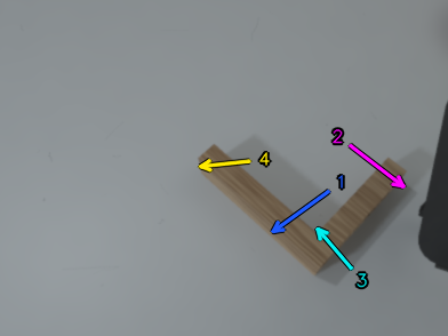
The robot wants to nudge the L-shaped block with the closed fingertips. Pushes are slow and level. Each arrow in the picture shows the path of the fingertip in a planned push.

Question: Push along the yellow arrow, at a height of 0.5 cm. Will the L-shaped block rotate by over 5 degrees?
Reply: Yes.

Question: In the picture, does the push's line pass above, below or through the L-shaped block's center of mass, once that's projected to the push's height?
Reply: Above it

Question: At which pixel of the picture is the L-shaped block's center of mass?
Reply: (302, 208)

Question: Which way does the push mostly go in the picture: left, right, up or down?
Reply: left

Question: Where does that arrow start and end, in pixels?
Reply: From (249, 161) to (200, 166)
